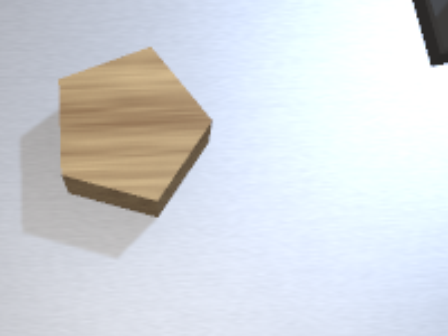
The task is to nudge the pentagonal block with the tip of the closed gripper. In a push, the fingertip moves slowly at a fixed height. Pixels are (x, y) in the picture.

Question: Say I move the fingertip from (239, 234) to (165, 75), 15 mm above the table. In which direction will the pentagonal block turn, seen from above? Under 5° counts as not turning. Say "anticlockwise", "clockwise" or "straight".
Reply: anticlockwise
